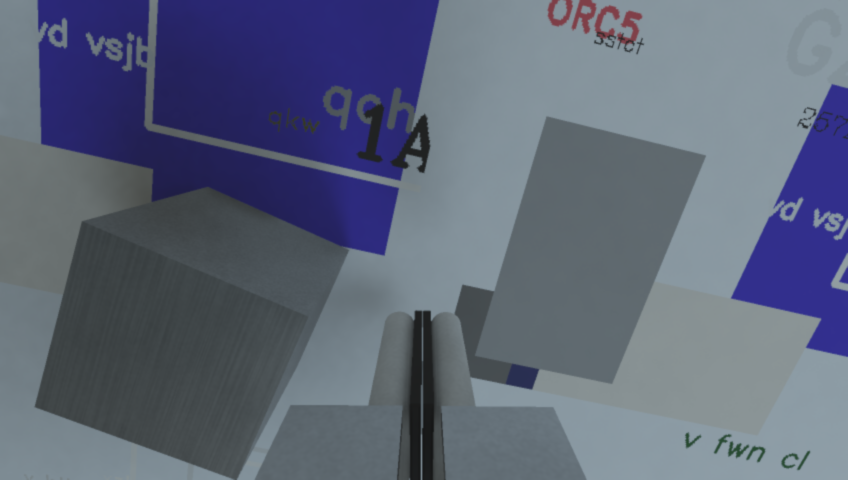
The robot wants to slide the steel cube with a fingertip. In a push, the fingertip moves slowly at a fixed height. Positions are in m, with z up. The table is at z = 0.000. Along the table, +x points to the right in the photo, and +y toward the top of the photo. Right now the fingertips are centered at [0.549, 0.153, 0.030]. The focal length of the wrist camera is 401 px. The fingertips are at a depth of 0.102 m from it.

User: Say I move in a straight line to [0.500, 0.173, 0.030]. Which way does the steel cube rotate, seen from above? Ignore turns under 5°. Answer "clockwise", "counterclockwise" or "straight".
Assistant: counterclockwise
